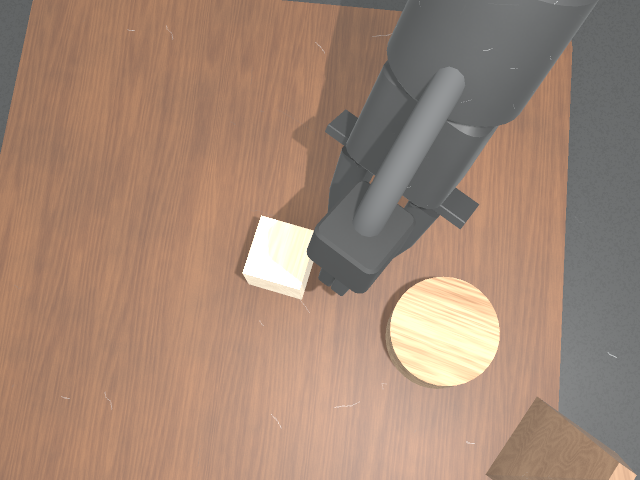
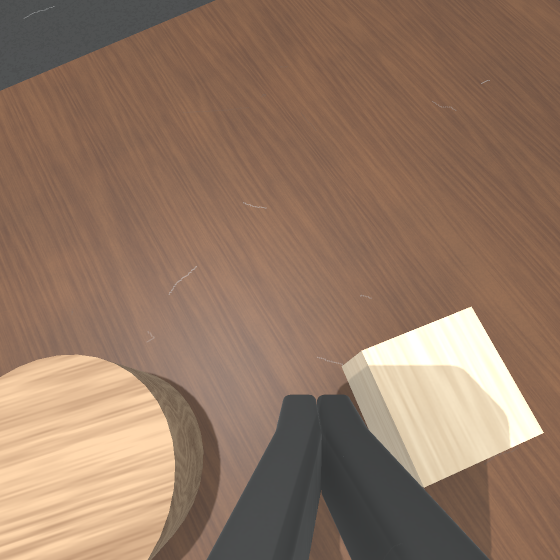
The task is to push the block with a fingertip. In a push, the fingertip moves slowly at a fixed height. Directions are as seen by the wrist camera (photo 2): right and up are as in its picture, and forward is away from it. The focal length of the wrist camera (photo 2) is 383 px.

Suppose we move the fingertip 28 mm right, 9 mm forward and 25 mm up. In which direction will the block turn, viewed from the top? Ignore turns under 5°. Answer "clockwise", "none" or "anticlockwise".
clockwise
